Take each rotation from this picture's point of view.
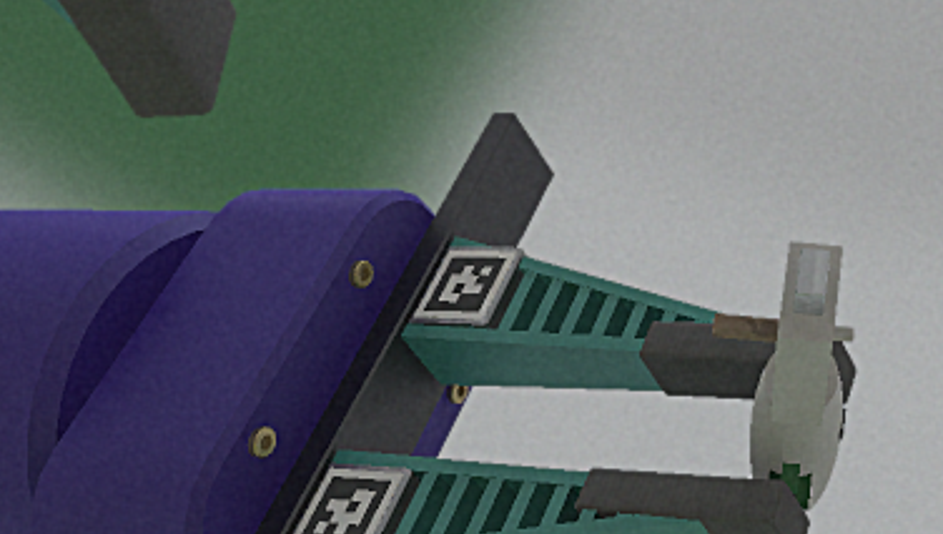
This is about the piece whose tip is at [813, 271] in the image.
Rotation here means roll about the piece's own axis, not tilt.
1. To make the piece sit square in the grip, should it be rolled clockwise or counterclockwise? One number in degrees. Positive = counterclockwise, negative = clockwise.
-11
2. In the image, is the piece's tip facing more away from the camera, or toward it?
toward
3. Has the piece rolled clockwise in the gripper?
no
